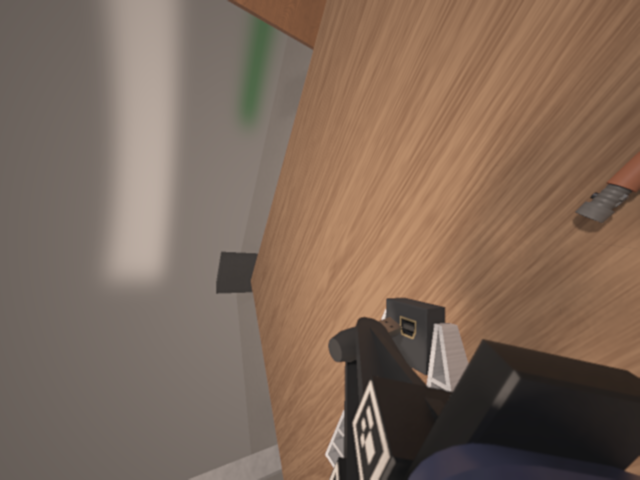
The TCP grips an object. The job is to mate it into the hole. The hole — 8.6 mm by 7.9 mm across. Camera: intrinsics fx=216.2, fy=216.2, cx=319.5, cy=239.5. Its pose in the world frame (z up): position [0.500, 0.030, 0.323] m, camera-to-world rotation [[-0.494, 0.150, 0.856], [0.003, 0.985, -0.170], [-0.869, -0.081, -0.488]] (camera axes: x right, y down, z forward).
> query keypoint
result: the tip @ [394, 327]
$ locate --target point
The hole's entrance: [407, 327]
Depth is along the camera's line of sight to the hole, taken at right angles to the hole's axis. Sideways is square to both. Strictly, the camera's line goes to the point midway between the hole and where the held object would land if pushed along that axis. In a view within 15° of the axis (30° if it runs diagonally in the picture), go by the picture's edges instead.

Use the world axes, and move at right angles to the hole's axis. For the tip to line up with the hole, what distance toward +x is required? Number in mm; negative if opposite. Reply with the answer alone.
-4.0
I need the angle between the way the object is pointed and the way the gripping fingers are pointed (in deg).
58°
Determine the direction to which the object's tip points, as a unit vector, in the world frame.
[0.06, -0.11, -0.99]
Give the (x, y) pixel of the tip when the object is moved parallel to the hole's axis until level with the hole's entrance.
[401, 326]
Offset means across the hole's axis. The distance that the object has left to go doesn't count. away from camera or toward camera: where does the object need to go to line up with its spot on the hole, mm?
toward camera, 3.8 mm
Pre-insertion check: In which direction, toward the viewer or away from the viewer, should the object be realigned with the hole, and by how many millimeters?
Toward the viewer, 3.8 mm
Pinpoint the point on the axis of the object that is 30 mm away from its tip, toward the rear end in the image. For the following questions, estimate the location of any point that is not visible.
[351, 343]
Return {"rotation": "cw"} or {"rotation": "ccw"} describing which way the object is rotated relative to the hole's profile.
{"rotation": "cw"}
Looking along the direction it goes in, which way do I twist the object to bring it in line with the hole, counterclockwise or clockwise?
Twist it 23° counterclockwise.
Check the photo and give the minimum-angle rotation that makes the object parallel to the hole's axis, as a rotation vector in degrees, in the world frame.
[7, 3, 0]
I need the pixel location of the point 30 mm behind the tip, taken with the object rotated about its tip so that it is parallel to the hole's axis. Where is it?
[348, 334]
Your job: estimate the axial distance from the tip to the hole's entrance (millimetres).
5.6 mm
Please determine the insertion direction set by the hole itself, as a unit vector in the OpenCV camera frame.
[0.87, 0.09, 0.49]
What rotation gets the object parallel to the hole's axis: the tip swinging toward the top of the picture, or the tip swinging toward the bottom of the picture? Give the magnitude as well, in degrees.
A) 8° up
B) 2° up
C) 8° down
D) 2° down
C
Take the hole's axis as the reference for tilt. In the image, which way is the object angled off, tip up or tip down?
Tip up
